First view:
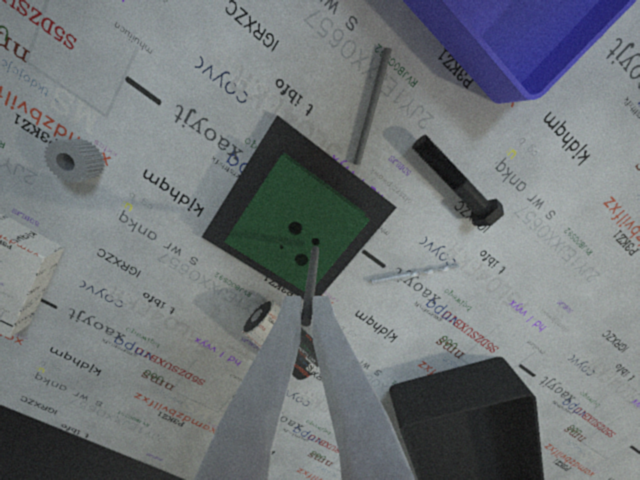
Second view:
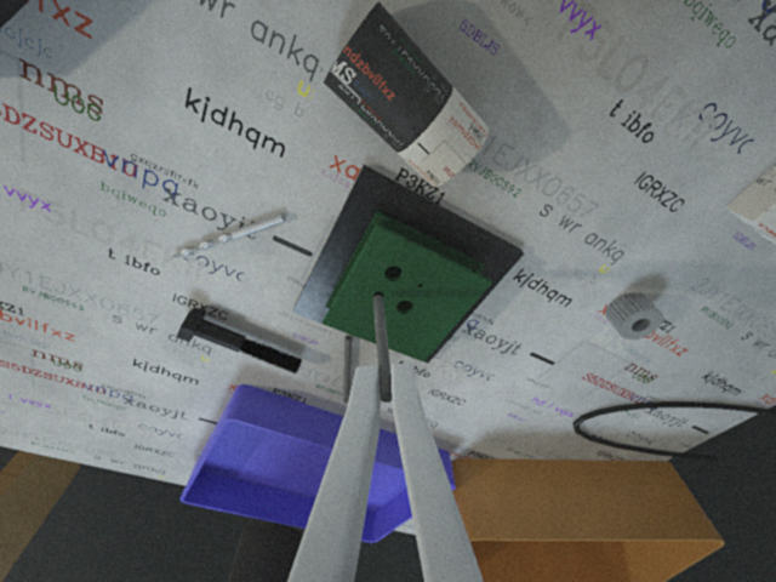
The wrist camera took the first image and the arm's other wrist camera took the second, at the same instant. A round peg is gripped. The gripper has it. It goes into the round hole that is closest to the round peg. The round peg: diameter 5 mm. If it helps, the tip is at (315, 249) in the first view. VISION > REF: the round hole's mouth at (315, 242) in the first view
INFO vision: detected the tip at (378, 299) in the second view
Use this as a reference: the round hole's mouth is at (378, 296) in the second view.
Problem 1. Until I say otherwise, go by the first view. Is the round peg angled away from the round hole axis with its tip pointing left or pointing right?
Right
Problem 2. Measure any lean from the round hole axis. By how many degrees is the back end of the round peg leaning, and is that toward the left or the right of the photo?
4°, toward the left.
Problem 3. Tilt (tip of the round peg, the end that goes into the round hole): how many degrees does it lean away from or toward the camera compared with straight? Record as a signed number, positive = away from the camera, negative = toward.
-5°
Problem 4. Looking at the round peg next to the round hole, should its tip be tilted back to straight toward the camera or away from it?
Its tip should be tilted back away from the camera.
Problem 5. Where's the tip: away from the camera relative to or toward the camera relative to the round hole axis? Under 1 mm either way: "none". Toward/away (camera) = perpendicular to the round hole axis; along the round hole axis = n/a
Away
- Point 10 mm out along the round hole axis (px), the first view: (315, 247)
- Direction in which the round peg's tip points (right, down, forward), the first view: [0.05, -0.46, 0.88]
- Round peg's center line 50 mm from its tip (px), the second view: (383, 363)
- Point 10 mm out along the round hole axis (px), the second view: (378, 307)
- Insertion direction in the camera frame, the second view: [-0.01, -0.60, 0.80]
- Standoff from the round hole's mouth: 6 mm
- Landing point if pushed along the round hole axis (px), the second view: (378, 292)
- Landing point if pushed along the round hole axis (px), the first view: (315, 245)
